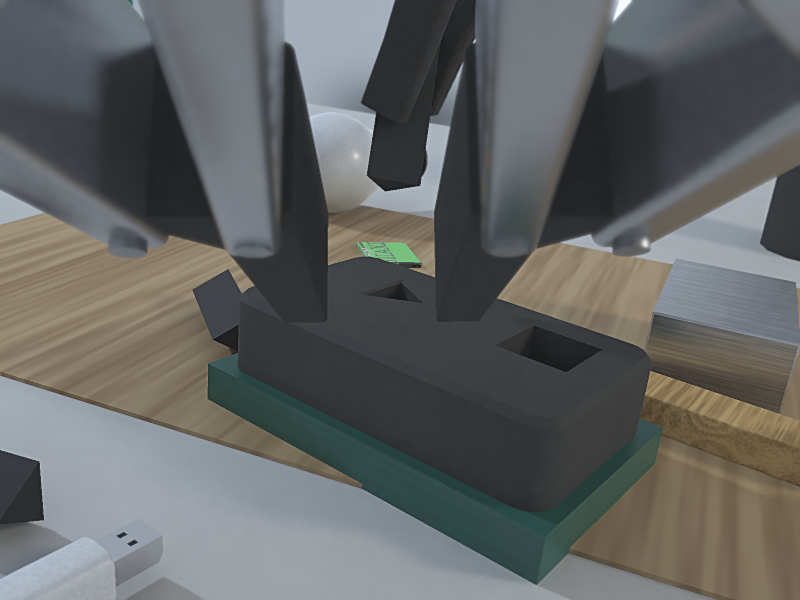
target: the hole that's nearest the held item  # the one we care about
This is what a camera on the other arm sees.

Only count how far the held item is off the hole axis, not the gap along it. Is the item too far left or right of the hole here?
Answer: left
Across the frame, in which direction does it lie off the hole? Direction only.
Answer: left
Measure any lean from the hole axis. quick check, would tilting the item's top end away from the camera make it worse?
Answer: yes
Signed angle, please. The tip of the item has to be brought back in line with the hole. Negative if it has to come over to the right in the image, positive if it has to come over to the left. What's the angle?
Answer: -3°
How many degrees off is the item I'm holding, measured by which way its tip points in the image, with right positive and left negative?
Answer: -3°
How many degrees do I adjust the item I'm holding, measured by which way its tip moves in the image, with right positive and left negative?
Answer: 3°
